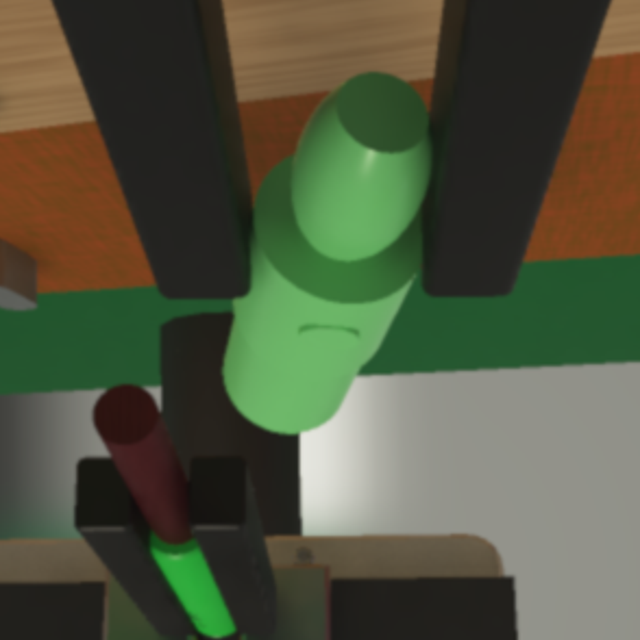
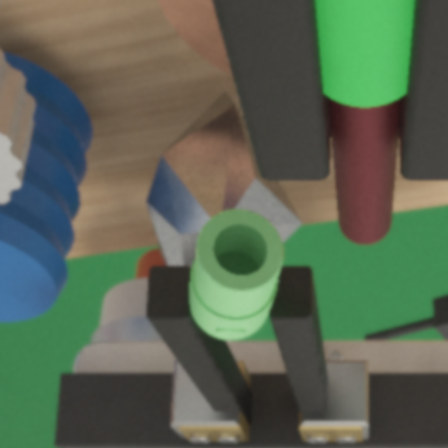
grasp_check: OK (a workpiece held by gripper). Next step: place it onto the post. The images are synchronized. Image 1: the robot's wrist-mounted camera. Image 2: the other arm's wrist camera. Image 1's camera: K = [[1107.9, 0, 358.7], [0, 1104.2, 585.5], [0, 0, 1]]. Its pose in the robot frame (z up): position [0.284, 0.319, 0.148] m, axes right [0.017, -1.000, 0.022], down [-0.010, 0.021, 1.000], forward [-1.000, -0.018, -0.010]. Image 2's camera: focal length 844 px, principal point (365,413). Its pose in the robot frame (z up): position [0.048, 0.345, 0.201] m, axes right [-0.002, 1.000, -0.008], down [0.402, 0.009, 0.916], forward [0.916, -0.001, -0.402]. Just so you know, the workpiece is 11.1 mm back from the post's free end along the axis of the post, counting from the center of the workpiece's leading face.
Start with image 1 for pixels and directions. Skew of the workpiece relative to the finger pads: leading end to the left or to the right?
Left

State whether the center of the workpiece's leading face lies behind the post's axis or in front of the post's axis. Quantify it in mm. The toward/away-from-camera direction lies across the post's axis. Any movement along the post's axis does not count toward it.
In front, 6.1 mm

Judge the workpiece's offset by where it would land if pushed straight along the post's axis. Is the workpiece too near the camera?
Yes

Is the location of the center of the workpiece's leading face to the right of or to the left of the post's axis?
Right

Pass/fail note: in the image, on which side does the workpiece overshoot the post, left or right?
Right

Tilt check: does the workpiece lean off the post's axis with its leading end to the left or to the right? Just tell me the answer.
Left

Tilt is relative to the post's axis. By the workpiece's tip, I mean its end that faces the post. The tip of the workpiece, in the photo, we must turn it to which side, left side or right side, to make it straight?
right
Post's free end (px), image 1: (125,414)
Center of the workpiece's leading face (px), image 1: (285,376)
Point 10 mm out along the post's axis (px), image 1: (108,378)
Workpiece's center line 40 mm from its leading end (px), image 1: (370,147)
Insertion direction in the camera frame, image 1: [-0.01, 0.25, 0.97]
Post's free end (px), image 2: (365,219)
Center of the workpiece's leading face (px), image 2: (240,249)
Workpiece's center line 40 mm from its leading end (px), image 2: (226,315)
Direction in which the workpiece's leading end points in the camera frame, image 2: [0.21, -0.15, -0.97]
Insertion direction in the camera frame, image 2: [0.00, -0.17, -0.99]
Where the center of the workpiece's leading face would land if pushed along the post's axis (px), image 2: (229,222)
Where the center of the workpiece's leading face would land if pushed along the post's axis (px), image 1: (290,416)

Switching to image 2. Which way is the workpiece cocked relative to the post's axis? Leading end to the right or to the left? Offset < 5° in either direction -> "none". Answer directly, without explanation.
Right

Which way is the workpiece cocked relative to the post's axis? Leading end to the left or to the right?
Right
